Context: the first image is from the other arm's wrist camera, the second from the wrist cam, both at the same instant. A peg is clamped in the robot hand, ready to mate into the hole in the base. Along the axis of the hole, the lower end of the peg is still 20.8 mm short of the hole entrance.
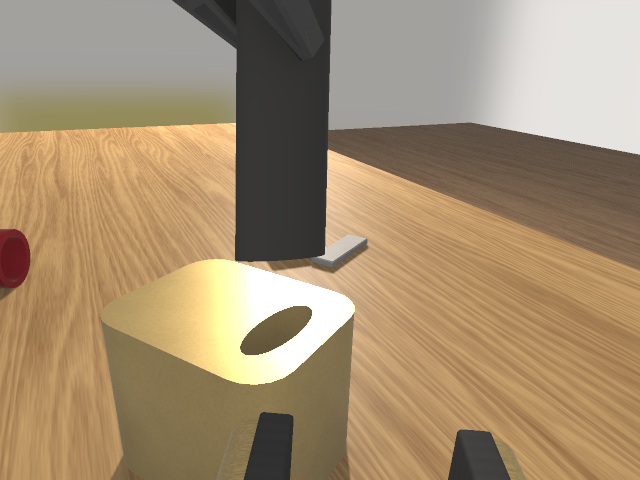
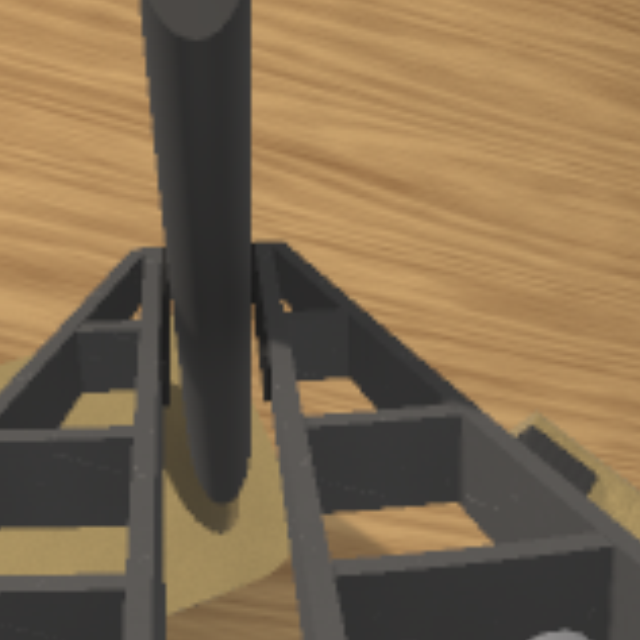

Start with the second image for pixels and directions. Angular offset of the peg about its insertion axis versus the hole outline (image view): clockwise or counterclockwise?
clockwise

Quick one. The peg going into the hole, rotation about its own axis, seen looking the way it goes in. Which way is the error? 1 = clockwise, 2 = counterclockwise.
1
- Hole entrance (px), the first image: [278, 328]

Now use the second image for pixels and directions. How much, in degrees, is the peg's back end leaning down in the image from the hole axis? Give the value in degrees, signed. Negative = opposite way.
-9

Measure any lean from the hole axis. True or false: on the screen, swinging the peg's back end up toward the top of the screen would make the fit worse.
True
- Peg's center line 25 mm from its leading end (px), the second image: [214, 362]
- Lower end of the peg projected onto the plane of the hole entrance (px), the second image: [195, 450]
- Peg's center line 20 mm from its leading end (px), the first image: [284, 178]
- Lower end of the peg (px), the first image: [282, 256]

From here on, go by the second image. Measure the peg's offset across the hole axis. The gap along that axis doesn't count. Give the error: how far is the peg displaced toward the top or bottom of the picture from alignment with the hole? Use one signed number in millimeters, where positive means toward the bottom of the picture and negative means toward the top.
-1.4 mm

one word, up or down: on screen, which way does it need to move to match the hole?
down
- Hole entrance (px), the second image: [195, 458]
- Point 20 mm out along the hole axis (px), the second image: [217, 435]
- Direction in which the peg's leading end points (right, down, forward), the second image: [-0.03, 0.62, 0.78]
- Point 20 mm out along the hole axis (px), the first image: [278, 260]
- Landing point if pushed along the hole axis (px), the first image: [283, 326]
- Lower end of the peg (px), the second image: [218, 426]
